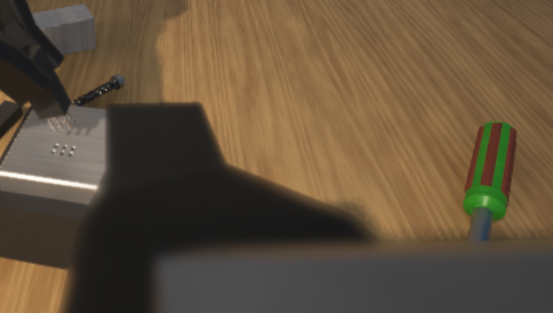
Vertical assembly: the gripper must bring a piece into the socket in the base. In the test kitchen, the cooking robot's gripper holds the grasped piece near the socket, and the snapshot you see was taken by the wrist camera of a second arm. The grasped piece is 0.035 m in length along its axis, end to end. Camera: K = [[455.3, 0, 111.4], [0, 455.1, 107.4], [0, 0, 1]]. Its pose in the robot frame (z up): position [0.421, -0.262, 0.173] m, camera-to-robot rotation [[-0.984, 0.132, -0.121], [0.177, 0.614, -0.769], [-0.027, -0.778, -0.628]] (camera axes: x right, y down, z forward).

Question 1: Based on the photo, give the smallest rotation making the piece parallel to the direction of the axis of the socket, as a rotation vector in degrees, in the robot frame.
[-7, -18, 0]

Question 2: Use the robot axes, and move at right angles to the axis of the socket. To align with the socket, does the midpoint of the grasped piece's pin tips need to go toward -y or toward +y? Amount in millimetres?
+y, 5 mm

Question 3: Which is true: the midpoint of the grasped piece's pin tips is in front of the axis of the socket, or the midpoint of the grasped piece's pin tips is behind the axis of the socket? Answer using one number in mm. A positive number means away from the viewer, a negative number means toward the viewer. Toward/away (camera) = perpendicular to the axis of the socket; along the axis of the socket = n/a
5

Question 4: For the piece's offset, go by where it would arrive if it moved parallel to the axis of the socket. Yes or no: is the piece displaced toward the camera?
No

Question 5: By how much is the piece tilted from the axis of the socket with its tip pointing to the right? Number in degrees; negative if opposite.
18

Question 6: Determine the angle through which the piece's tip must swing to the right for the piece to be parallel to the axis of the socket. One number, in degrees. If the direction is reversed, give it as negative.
-18

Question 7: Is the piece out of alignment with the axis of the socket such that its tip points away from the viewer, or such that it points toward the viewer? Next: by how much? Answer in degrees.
toward, 7 degrees

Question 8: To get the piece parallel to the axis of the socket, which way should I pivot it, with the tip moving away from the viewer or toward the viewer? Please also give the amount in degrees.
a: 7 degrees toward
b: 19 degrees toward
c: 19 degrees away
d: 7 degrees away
d

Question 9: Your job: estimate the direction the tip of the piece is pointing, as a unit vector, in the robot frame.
[-0.32, 0.12, -0.94]

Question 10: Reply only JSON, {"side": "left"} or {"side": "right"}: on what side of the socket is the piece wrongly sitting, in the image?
{"side": "right"}

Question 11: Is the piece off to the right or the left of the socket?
It's off to the right.

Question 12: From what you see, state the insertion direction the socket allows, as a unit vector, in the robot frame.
[0.00, 0.00, -1.00]

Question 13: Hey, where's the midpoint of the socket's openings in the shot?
(63,150)

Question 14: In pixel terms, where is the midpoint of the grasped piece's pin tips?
(64,126)

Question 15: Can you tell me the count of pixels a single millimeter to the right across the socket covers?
2.5

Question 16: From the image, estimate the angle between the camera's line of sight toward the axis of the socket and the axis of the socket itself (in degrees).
46 degrees

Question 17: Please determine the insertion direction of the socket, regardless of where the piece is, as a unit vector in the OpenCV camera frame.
[0.03, 0.78, 0.63]

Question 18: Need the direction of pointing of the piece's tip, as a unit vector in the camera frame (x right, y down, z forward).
[0.36, 0.76, 0.54]

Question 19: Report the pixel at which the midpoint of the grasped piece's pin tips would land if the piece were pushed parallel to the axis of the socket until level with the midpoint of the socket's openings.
(66,141)

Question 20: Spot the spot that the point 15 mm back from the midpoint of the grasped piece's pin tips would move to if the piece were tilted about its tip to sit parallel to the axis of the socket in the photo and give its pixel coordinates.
(60,96)

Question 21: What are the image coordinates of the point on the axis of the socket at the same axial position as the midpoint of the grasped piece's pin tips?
(61,134)

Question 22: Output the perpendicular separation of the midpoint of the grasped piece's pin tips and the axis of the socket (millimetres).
5 mm

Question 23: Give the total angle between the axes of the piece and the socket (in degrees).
20 degrees
